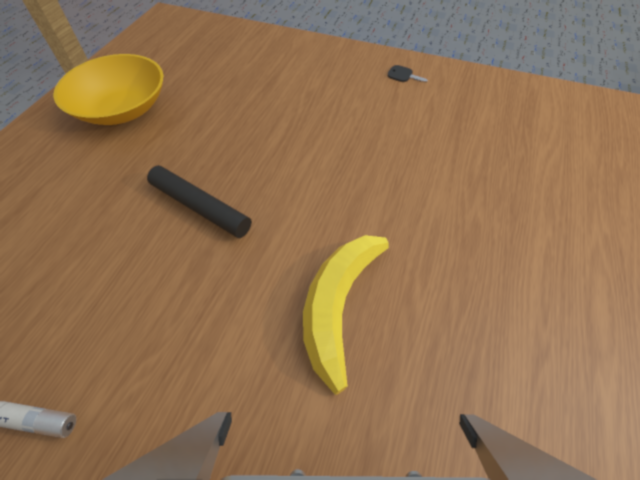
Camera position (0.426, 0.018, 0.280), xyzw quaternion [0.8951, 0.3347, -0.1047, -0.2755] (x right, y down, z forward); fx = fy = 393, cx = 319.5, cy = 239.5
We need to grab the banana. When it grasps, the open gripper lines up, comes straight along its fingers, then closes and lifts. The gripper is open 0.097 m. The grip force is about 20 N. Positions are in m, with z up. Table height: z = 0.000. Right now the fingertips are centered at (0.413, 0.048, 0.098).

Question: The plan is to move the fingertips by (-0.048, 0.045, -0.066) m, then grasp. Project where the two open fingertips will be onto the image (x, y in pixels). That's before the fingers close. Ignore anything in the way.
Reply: (253, 328) and (400, 329)

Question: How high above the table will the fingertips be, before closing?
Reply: 0.033 m

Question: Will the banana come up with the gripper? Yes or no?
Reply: No
